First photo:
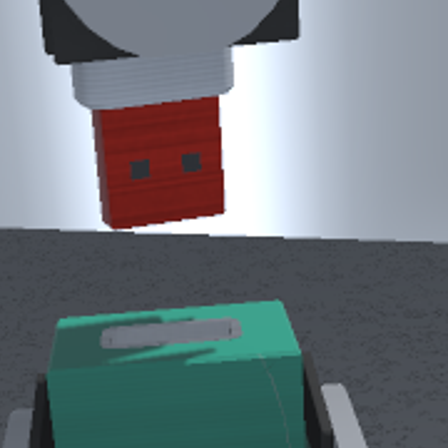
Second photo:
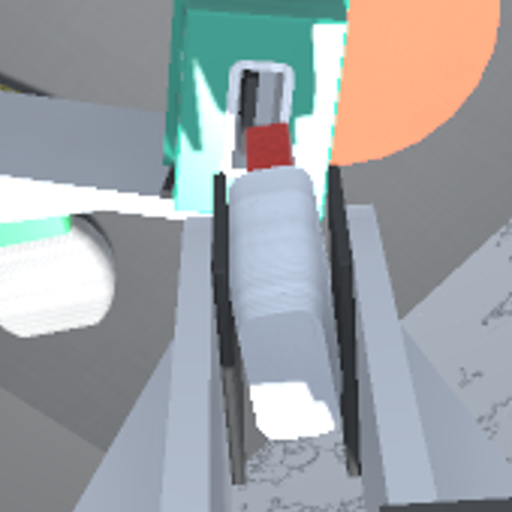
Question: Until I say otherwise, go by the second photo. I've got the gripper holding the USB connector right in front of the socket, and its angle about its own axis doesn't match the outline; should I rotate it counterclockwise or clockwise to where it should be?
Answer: Rotate it 15° clockwise.
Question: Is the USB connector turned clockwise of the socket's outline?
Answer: No.
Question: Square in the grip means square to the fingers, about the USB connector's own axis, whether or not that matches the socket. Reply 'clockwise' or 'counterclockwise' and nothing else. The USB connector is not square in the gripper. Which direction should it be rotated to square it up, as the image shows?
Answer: clockwise
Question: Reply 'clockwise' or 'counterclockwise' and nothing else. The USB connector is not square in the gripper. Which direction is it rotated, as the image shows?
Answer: counterclockwise
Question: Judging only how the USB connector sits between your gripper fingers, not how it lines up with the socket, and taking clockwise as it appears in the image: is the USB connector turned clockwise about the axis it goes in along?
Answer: No
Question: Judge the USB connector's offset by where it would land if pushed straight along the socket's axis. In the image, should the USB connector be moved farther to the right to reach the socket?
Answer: No
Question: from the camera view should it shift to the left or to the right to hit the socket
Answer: to the left
